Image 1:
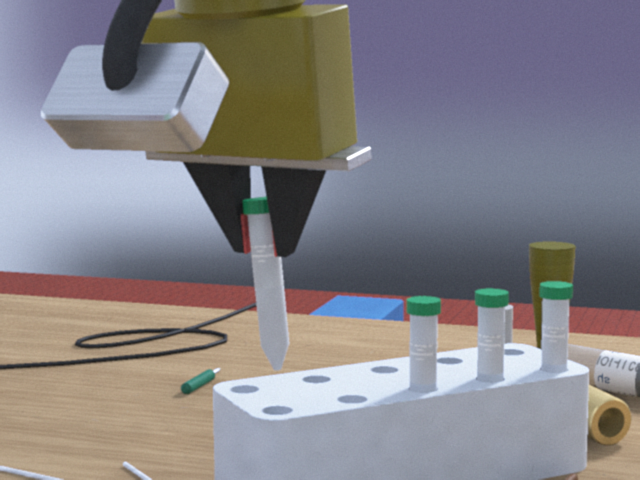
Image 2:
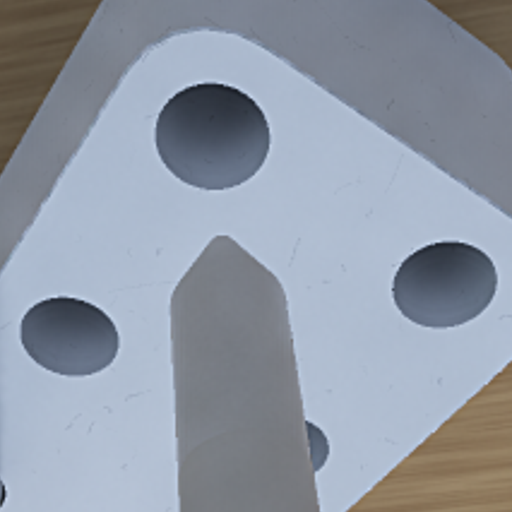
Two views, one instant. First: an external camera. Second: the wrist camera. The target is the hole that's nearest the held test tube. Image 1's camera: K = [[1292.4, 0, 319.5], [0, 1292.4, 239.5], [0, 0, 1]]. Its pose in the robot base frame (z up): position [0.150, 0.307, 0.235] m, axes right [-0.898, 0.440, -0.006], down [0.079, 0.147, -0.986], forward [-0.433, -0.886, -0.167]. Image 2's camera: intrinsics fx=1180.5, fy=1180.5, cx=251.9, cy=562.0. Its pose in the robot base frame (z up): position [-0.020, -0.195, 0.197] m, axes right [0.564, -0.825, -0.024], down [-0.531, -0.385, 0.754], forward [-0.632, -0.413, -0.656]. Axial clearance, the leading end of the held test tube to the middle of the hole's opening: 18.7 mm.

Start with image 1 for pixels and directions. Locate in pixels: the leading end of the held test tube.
(277,369)
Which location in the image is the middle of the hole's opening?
(277,410)
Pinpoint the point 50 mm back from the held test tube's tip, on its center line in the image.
(267,265)
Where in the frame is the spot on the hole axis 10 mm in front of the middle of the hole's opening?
(276,390)
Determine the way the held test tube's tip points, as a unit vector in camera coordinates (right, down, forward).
[0.09, 0.99, 0.12]
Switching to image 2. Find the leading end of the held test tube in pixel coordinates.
(222,247)
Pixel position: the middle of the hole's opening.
(212,138)
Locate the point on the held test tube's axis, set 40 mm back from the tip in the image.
(245,476)
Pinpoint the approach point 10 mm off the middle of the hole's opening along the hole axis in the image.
(208,179)
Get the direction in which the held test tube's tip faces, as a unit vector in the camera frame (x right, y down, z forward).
[-0.08, -0.75, 0.65]
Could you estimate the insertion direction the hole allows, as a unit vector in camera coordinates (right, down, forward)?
[0.02, -0.75, 0.66]
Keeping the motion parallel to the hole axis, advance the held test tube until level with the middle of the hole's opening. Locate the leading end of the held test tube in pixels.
(227,165)
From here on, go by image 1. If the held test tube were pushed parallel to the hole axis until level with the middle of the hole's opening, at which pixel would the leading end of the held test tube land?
(277,407)
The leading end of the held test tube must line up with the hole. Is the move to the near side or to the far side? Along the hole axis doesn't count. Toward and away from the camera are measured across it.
Near side
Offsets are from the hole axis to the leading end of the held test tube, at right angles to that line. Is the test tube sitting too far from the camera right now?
Yes
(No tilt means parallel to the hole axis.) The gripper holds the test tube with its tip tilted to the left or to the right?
The tip is tilted to the right.
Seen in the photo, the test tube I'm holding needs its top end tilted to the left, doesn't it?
No
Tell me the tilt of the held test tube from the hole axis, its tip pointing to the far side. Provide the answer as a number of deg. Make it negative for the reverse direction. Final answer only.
-3.0
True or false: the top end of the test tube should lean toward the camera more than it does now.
True
